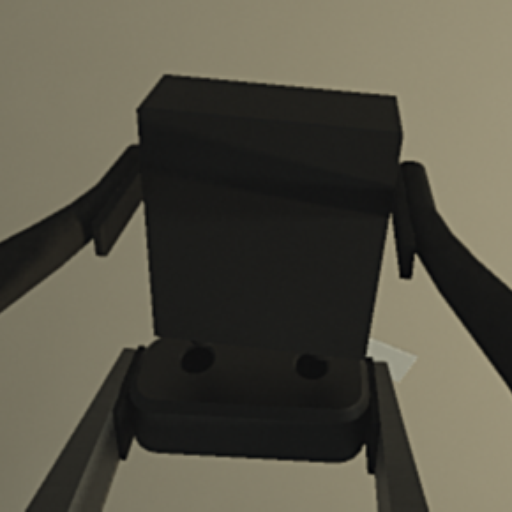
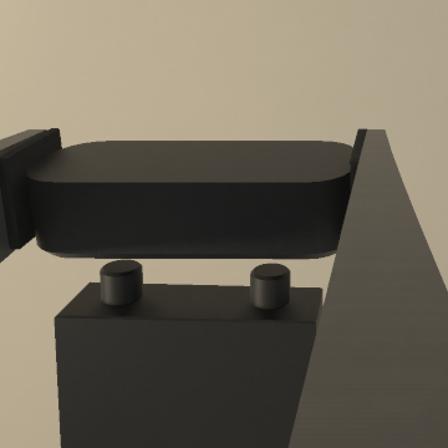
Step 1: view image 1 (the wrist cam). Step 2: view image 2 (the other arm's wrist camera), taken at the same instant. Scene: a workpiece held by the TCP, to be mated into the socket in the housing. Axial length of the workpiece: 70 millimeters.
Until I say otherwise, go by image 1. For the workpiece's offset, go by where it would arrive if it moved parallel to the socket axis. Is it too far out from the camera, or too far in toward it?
Too far in toward the camera, 1.3 mm.

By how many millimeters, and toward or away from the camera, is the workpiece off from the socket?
1.3 mm toward the camera.

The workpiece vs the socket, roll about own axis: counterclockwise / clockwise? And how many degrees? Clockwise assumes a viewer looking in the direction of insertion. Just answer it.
Clockwise, 2.2°

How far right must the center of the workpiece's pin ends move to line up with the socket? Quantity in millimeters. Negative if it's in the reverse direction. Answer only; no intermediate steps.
-2.3

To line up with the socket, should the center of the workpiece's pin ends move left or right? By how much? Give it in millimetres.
Left, 2.3 mm

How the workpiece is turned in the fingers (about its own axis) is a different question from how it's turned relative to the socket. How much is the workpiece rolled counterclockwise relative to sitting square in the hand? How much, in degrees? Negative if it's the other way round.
-0.1

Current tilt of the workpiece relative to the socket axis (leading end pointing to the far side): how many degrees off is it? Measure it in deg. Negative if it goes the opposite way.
5.3

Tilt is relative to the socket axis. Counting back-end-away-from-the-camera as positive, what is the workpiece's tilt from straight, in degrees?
-5.3 degrees

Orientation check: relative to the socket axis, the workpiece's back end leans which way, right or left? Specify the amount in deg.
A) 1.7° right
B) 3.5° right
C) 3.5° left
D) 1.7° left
A

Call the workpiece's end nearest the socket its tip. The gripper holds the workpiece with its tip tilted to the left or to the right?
The tip is tilted to the left.

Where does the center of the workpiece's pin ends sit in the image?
(262, 341)

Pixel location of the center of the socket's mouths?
(254, 361)

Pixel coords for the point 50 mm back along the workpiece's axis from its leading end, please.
(270, 182)

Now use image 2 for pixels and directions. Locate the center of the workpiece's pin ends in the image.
(196, 267)

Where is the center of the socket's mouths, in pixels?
(206, 229)

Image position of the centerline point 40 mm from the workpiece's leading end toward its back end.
(198, 442)

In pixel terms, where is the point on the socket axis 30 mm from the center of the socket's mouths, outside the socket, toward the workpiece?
(216, 358)

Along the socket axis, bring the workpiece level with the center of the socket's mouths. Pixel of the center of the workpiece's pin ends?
(193, 232)

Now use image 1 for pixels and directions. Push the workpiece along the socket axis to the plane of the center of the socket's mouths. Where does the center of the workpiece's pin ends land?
(262, 364)
